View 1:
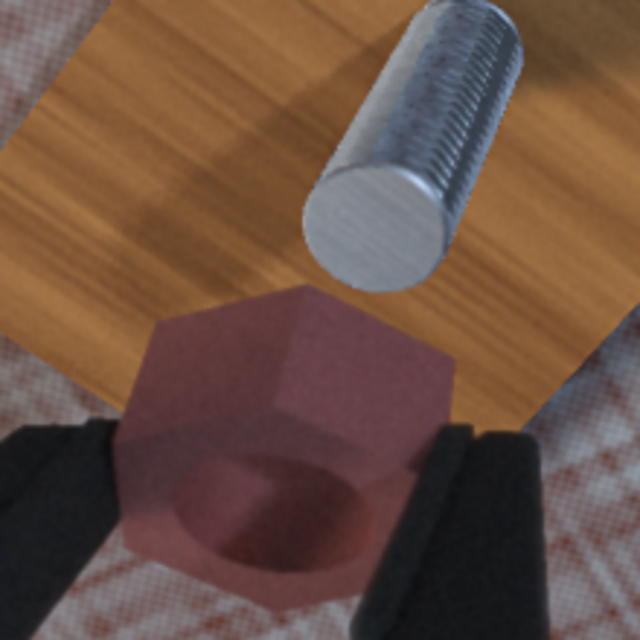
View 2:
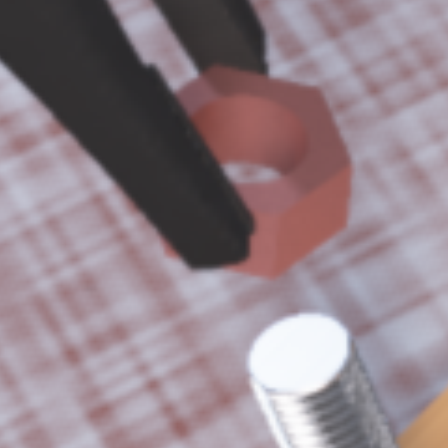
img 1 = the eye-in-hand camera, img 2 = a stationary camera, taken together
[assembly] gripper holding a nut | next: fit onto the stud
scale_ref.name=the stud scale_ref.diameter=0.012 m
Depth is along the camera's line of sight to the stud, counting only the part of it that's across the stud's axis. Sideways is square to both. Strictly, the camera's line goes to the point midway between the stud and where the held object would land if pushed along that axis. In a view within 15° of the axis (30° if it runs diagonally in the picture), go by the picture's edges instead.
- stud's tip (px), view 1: (375, 230)
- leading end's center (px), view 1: (308, 390)
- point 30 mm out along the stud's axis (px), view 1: (271, 437)
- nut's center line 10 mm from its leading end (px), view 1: (275, 513)
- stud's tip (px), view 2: (299, 352)
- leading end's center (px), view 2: (242, 206)
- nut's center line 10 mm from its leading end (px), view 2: (246, 140)
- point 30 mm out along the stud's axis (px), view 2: (217, 167)
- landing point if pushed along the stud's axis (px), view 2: (304, 347)
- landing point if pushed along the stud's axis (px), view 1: (383, 237)
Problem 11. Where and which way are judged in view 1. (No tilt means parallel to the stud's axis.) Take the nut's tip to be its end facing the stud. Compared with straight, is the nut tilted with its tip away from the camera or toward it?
It's tilted with its tip toward the camera.
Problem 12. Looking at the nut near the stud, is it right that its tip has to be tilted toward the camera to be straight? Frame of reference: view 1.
No
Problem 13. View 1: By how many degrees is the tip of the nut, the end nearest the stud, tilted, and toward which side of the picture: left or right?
9° to the left
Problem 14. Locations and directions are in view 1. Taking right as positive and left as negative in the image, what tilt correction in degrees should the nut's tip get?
9°
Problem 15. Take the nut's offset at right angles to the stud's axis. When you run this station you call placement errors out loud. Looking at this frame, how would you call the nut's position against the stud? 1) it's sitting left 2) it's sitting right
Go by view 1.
2
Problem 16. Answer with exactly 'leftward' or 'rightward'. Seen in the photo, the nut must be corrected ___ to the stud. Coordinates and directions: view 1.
leftward
